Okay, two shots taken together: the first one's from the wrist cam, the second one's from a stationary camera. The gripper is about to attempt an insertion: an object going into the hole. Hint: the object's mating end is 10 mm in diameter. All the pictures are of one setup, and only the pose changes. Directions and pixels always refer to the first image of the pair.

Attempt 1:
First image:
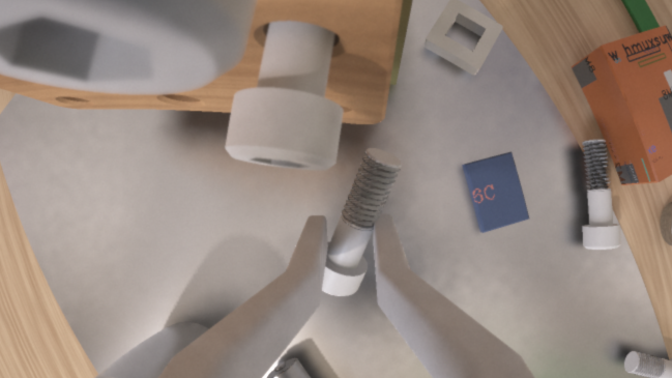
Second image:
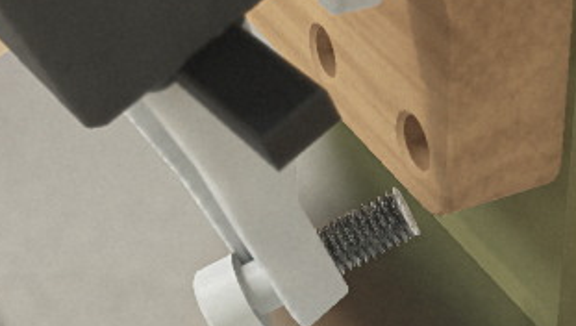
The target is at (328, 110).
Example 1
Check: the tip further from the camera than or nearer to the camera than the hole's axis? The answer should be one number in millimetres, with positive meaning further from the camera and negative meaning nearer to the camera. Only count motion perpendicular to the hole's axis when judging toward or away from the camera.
2.2
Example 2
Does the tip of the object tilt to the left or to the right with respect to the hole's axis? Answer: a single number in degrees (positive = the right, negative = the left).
12
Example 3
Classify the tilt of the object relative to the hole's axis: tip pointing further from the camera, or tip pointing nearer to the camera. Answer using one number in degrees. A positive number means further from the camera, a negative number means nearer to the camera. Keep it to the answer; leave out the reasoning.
-27
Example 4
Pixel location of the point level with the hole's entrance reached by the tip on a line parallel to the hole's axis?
(389, 121)
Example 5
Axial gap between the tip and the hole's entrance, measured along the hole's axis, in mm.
9.0 mm

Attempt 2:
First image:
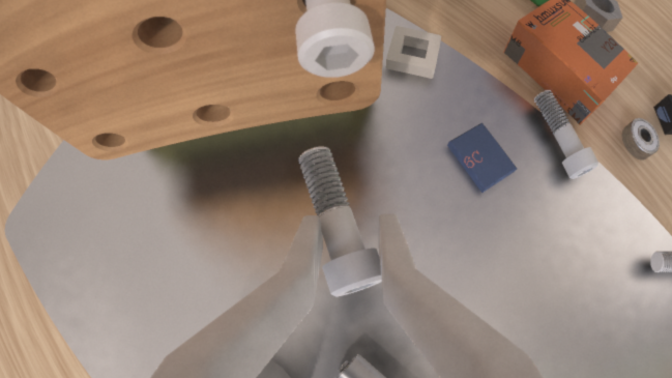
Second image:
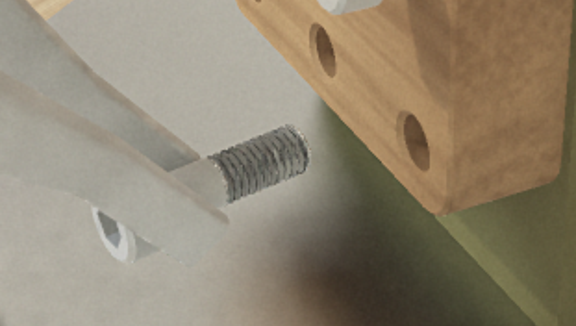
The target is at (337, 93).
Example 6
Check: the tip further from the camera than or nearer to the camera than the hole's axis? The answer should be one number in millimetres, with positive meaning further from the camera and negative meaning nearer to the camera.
0.6
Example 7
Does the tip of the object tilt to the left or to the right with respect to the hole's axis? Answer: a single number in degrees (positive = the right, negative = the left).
-11
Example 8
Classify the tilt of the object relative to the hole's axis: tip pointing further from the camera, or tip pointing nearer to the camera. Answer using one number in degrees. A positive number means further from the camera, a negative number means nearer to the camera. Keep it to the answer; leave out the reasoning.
0
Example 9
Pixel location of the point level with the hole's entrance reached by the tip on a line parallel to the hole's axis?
(307, 98)
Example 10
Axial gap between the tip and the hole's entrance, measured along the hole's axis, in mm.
19.8 mm
